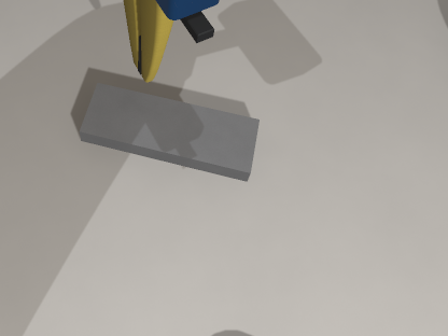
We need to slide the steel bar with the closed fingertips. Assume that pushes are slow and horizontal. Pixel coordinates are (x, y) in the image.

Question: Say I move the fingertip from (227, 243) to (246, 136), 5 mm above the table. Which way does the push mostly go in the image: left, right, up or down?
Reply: up

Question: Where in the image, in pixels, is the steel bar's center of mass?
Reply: (169, 130)

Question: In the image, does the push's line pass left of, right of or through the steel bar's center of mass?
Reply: Right of it

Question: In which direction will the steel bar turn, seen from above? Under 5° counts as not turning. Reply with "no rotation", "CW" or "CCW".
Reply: CCW
